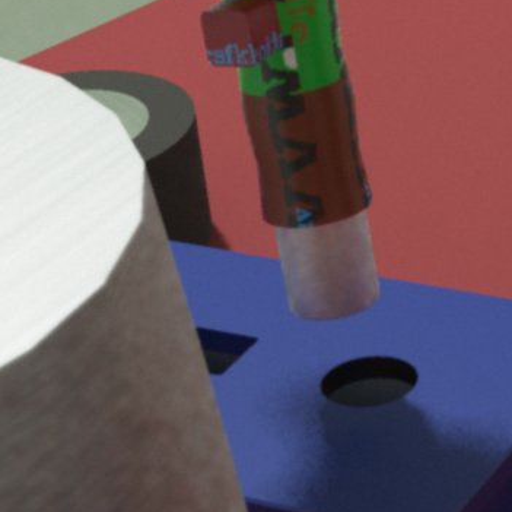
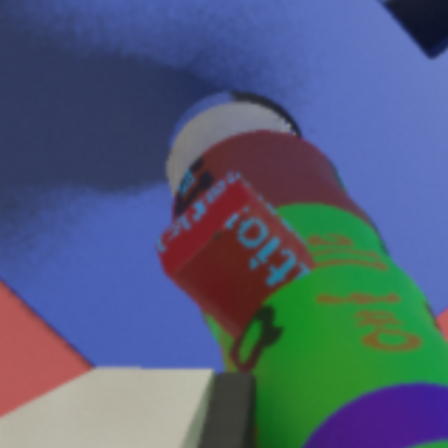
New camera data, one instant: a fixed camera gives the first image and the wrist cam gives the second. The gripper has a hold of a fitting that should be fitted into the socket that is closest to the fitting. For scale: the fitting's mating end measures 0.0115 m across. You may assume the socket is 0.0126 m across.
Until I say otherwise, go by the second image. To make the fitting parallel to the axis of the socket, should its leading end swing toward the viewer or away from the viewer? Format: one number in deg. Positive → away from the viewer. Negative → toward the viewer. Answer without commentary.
-1
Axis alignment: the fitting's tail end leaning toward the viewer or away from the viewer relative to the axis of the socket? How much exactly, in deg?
toward, 1 degree
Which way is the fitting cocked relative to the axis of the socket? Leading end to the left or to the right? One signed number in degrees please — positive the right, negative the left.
-8
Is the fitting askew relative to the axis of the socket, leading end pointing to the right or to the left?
left
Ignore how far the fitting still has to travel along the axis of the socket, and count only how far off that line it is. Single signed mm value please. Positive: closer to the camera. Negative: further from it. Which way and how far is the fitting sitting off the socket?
3.2
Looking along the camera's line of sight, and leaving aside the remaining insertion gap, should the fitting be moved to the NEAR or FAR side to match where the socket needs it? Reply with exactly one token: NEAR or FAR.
FAR
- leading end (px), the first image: (335, 303)
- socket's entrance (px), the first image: (369, 381)
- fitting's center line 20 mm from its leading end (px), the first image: (307, 153)
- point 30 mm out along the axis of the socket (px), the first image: (342, 171)
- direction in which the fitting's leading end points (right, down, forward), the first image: [0.15, 0.92, 0.37]
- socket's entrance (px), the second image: (237, 157)
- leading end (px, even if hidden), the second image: (235, 166)
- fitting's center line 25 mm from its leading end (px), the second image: (289, 270)
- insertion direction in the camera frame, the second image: [-0.14, -0.39, 0.91]
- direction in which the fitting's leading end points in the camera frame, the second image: [-0.28, -0.37, 0.88]
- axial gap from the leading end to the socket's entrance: 12.5 mm
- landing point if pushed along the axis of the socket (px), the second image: (234, 124)
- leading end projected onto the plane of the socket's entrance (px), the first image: (346, 388)
